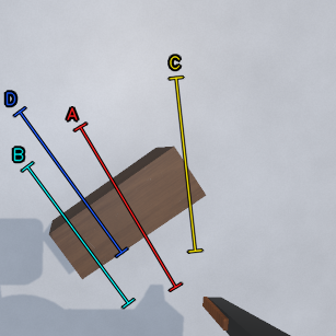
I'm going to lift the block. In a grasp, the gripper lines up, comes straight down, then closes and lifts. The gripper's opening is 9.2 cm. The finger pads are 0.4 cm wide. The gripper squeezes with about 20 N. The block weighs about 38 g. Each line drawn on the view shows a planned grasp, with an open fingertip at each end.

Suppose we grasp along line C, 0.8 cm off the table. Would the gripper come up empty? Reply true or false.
true
